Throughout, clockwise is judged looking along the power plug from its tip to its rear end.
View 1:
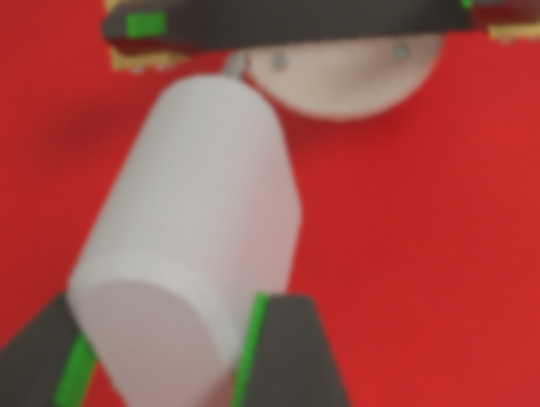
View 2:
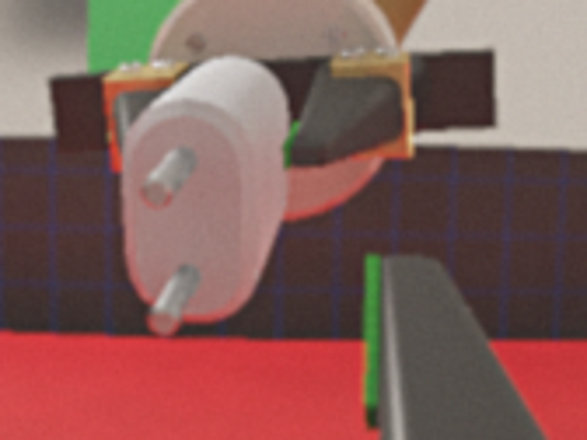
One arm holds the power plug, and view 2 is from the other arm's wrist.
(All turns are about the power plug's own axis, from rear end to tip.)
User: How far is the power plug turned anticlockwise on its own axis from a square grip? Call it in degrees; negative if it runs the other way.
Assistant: -5
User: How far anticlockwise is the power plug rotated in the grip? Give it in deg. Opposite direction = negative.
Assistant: -5
